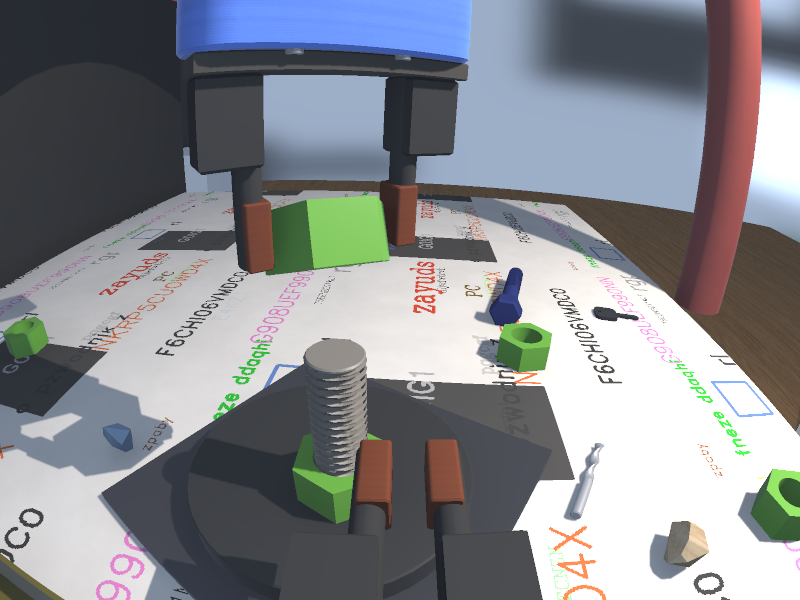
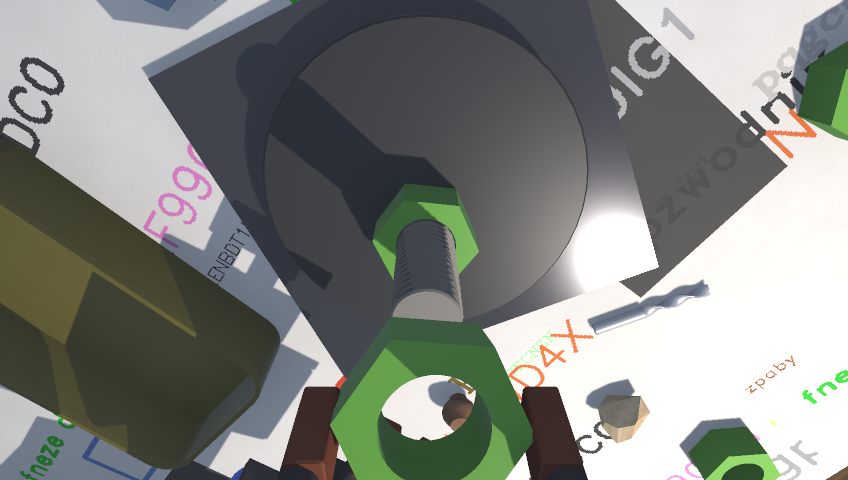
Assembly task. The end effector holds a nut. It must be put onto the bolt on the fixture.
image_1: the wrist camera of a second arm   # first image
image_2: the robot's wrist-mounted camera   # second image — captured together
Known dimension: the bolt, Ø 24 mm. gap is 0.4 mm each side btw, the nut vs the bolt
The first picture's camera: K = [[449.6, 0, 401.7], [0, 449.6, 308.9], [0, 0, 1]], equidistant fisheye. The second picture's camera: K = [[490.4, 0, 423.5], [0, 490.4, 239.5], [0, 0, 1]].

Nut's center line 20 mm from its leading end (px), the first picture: (324, 209)
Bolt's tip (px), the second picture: (426, 320)
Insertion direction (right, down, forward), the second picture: [0.00, -0.44, 0.90]
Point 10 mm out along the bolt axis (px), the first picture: (333, 329)
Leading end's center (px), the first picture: (330, 267)
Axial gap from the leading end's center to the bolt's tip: 0.0331 m
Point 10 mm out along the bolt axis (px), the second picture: (426, 340)
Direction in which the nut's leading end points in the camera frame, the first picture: [0.11, 0.99, 0.11]
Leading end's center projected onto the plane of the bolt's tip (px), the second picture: (426, 318)
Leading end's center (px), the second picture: (427, 393)
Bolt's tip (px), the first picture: (334, 353)
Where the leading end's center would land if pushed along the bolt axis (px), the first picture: (333, 352)

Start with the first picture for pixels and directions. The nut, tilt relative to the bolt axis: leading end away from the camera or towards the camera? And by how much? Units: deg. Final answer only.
Towards, 21°

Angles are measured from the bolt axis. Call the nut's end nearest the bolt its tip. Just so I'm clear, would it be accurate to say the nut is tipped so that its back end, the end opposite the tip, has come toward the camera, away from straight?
No
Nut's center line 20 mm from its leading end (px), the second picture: (434, 430)
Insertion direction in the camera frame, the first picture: [-0.03, 0.90, 0.44]

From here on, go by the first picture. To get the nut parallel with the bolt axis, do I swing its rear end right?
Yes

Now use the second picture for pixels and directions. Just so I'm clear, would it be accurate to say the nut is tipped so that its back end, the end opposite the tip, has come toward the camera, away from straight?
Yes

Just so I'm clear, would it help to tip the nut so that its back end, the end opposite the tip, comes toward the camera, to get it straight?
No
